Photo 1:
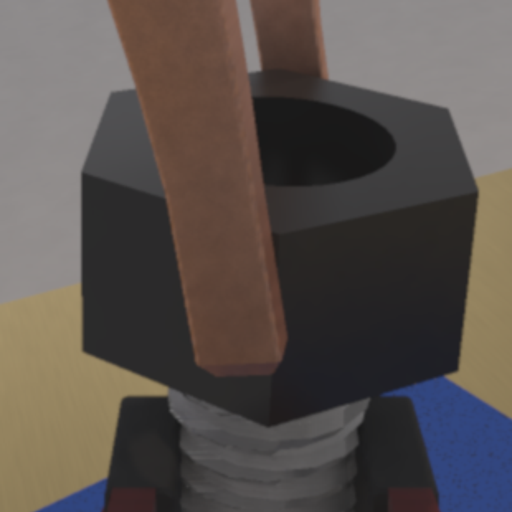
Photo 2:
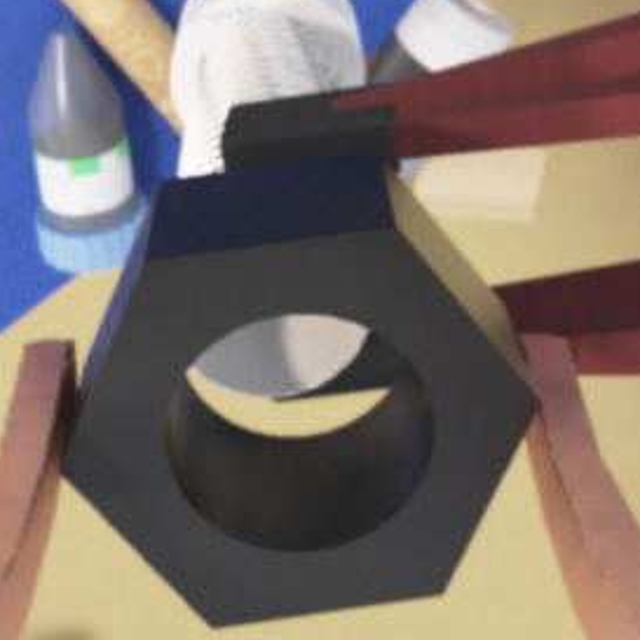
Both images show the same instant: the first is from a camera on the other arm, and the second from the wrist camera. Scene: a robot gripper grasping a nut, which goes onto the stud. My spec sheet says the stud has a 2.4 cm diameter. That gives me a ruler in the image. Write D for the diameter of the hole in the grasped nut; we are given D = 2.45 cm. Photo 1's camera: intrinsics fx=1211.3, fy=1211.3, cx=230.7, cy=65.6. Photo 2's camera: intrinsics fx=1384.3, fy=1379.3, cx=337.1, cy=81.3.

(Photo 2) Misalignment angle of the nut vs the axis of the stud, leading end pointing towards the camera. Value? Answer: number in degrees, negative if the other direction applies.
-2

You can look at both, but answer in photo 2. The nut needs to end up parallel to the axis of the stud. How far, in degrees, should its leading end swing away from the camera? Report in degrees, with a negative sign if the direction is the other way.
-2

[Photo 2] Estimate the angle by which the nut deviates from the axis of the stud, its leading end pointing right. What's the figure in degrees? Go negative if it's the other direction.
-1

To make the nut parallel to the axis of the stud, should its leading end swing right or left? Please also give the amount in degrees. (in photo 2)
1 deg right

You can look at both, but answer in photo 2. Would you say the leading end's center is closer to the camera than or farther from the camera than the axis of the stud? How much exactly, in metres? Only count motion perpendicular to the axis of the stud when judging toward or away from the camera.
0.000 m

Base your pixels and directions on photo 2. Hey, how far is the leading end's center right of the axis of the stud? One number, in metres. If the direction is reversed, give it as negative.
0.003
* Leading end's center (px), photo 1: (269, 307)
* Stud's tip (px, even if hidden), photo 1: (269, 342)
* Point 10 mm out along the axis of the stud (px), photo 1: (270, 263)
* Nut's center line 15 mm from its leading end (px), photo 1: (276, 184)
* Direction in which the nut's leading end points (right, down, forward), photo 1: [-0.04, 0.94, 0.33]
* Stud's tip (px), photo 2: (267, 309)
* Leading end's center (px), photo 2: (294, 333)
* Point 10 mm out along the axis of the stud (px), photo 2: (267, 356)
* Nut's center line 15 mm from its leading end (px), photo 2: (298, 406)
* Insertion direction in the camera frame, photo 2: [-0.05, -0.33, 0.94]
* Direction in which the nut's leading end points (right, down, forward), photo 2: [-0.06, -0.29, 0.96]
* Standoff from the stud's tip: 0.006 m
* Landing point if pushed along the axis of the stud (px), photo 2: (293, 305)
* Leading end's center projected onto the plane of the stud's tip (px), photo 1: (269, 355)

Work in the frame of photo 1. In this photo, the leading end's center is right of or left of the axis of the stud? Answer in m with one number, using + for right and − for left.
0.000
